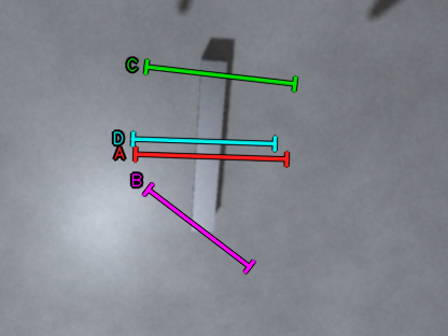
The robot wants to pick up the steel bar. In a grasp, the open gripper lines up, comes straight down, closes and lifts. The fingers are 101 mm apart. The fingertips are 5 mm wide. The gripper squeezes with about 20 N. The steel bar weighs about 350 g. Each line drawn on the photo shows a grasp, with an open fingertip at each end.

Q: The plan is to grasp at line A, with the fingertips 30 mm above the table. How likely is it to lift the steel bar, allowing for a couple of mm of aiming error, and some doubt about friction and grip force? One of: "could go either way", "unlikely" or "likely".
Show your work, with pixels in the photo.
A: Open fingertips: (135, 154) and (286, 159)
Way in: clear.
Between the pads: nothing. They close 7 mm short of it.
Answer: unlikely
